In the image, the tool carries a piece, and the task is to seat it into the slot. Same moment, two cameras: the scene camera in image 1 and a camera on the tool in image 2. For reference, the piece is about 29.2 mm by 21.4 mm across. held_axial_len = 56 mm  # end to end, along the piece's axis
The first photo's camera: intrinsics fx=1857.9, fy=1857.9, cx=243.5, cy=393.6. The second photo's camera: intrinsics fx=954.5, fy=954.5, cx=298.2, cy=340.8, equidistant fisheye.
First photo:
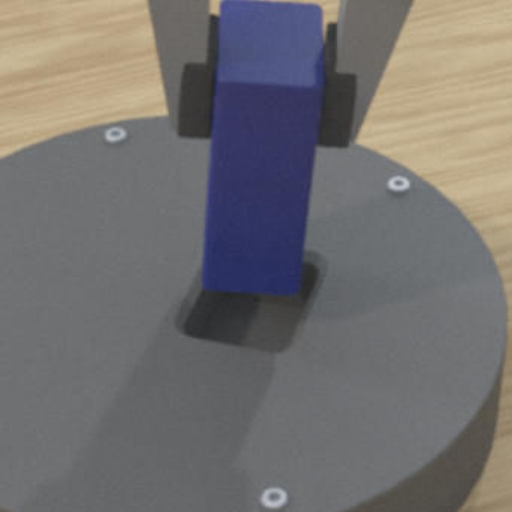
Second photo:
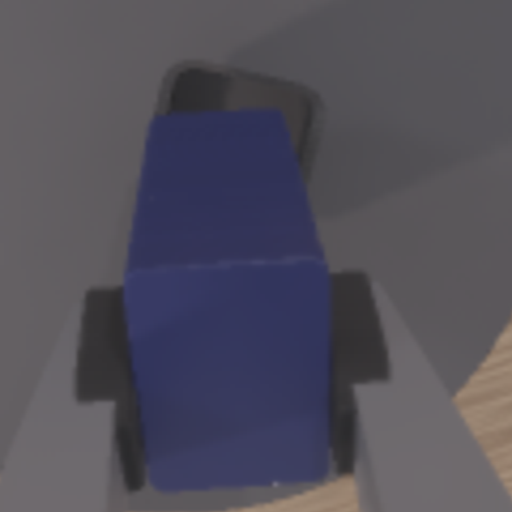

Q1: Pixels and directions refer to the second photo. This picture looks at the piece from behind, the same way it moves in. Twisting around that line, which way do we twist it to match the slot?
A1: Clockwise.
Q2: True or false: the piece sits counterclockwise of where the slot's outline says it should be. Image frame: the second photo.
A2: True.
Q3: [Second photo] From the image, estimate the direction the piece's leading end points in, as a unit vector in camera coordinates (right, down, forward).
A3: [-0.10, -0.50, 0.86]
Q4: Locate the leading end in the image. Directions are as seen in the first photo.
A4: (251, 249)
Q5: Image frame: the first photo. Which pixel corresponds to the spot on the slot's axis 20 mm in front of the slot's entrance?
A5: (251, 224)
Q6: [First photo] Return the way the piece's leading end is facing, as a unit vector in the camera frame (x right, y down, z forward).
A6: [-0.07, 0.70, 0.71]
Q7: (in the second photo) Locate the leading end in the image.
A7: (220, 197)
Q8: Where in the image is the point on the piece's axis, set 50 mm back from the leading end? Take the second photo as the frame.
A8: (231, 357)
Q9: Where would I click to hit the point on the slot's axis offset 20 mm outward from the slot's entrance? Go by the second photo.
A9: (219, 212)
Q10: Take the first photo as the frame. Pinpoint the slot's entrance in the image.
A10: (252, 292)
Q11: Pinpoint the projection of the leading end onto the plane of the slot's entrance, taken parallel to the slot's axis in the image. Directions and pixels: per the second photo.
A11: (225, 171)
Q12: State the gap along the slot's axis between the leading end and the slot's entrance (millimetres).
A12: 13.0 mm
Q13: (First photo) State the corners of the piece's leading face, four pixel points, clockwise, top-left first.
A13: (205, 204), (298, 210), (299, 296), (201, 290)
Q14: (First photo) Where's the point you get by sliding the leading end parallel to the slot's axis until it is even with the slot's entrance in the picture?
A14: (251, 293)
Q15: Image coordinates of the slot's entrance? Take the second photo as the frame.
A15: (226, 171)
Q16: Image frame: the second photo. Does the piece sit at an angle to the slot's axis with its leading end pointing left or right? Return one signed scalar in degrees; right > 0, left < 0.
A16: -5
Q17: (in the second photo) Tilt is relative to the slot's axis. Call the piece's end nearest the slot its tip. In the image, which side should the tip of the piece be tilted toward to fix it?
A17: Right
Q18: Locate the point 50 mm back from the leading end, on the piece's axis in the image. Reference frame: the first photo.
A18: (268, 64)
